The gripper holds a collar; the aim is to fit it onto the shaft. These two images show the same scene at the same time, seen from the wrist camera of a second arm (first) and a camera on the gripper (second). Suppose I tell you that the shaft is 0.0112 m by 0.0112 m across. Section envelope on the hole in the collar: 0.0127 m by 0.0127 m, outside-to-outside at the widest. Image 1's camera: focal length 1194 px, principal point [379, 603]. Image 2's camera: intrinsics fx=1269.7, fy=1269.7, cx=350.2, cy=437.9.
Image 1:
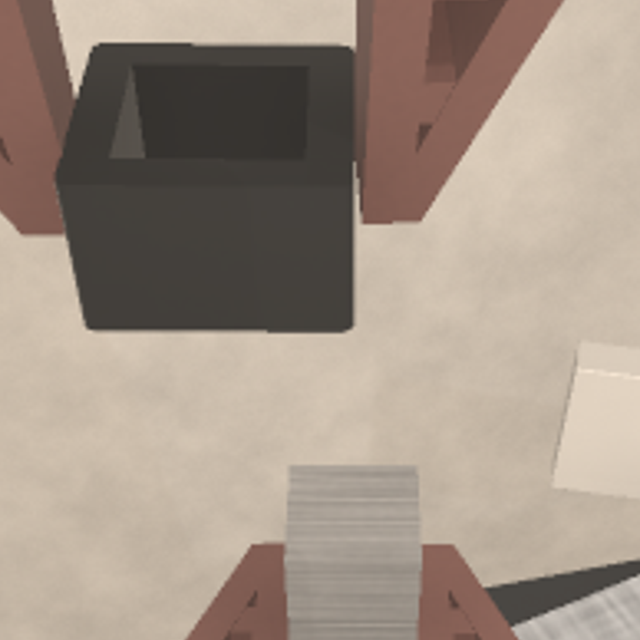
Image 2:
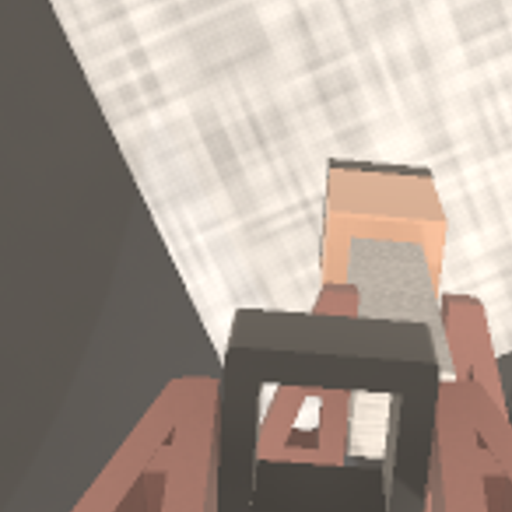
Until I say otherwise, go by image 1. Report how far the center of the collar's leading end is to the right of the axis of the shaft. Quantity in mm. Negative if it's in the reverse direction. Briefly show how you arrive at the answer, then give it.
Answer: Leading end at [227, 255], shaft at [353, 511]
Gap along the axis ≈ 19.3 mm
Pushed straight on, it lands at [245, 444]
Its miss has a component of 105.1 px to the left
Scale that way ≈ 11.62 px/mm
Offset = 105.1 / 11.62 = 9.0 mm
Answer: -9.0

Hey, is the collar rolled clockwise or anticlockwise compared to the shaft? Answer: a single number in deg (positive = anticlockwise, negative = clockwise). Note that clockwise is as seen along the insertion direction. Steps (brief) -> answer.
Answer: Across its leading end, its midline runs from [100, 255] to [354, 256]
Matched to the shaft, that would run from [100, 254] to [354, 257]
So it's rolled about 0°
Answer: 0

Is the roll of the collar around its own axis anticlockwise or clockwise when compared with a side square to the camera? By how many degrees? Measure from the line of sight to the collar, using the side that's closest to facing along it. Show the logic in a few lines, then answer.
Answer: Across its leading end, its midline runs from [100, 255] to [354, 256]
Square to the camera, that would run from [99, 263] to [353, 248]
So it's rolled about 7° clockwise
Answer: clockwise, 7 deg

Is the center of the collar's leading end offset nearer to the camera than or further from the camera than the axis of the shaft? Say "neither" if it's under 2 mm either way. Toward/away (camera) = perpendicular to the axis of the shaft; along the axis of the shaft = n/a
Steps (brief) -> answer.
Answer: Image 1: leading end at [227, 255], shaft at [353, 511]
Image 2: leading end at [325, 406], shaft at [401, 415]
Let g be the gap along the axis, d the offset away from image 1's camera, and s the offset to the right in image 1
s ≈ -9.0 mm
In image 1 it looks 19.3 mm out along the axis: 0.7 g + 0.72 d + 0.05 s = 19.3
In image 2 it looks -1.9 mm out along the axis: 0.38 g - 0.91 d + 0.16 s = -1.9
Solving: g = 19.4 mm, d = 8.6 mm
Answer: further

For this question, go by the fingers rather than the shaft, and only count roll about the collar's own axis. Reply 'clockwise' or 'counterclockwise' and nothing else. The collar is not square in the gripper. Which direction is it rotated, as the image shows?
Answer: clockwise

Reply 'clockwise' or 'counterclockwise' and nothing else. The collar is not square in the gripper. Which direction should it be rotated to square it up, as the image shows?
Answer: counterclockwise
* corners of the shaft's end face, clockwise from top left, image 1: [289, 465], [417, 465], [422, 561], [284, 560]
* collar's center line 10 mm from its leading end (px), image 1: [216, 131]
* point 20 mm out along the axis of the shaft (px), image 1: [354, 315]
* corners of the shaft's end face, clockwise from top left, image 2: [358, 366], [455, 374], [443, 463], [349, 455]
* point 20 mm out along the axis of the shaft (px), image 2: [412, 490]
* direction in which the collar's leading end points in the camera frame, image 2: [-0.02, -0.40, 0.92]
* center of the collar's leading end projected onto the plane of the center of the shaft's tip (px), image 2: [325, 342]
